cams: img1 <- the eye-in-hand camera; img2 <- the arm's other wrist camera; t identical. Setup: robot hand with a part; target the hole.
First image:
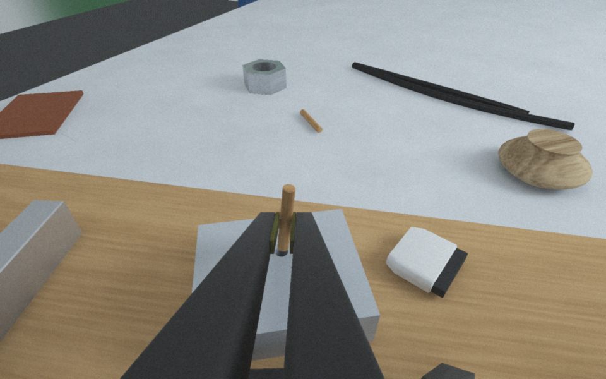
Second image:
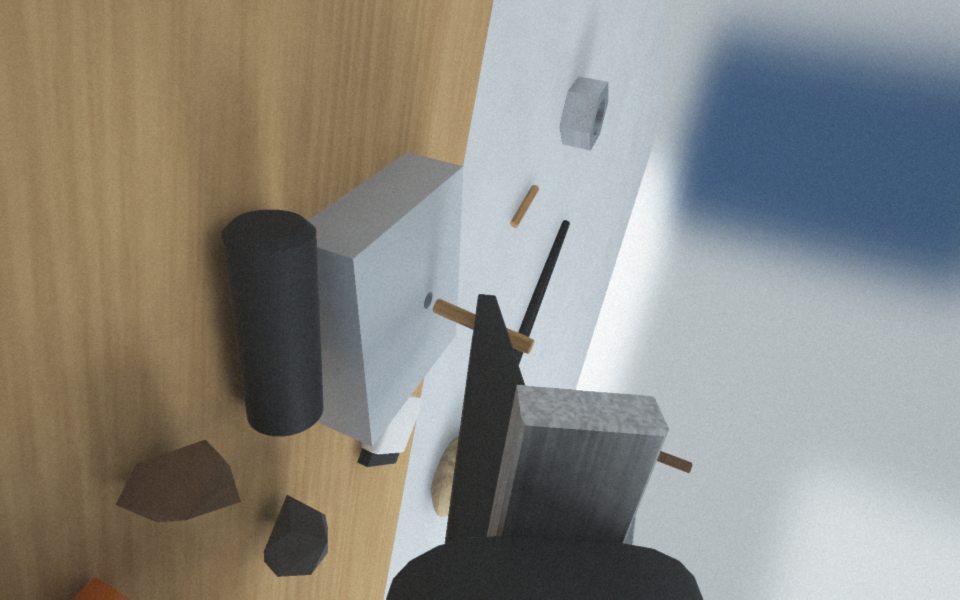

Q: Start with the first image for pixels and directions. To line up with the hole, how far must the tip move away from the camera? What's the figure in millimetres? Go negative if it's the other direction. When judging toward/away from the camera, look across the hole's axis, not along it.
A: 0.3
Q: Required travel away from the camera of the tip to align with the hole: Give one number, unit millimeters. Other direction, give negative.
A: 0.3
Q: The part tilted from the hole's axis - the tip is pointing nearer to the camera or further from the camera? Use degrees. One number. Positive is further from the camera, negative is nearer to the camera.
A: 0
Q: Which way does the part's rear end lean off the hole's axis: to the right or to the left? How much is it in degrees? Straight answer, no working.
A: 6 deg right
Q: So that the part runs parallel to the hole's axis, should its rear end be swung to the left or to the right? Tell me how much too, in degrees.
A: 6 deg left
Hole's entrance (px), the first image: (281, 251)
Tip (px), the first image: (283, 247)
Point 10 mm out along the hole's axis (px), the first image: (280, 236)
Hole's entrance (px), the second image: (428, 300)
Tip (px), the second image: (435, 305)
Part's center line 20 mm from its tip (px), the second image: (489, 328)
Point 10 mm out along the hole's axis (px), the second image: (454, 309)
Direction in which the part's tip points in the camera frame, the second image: [-0.89, -0.38, 0.23]
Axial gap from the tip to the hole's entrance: 3.1 mm
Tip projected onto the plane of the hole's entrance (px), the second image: (427, 302)
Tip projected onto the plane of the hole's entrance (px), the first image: (283, 251)
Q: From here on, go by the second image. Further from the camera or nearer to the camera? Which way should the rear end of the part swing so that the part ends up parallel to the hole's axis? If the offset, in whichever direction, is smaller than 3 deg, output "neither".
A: Nearer
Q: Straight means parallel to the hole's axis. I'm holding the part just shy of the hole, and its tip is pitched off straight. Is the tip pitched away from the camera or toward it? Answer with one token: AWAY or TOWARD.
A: TOWARD
